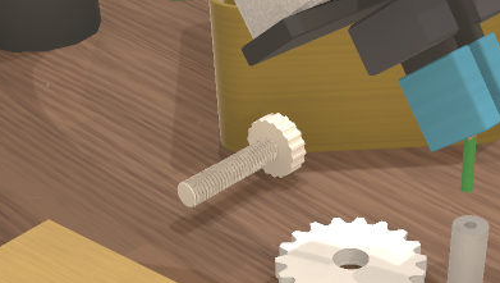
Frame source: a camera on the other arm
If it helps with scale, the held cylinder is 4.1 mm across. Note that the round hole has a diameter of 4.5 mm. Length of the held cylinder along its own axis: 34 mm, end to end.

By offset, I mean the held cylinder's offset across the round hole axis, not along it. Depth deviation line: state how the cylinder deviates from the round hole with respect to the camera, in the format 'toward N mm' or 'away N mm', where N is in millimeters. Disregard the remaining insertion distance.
away 2.0 mm

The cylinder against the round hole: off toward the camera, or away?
away

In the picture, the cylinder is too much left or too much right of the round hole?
Too much left

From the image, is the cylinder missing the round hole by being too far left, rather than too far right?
Yes

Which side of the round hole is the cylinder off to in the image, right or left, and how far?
Left, 2.6 mm
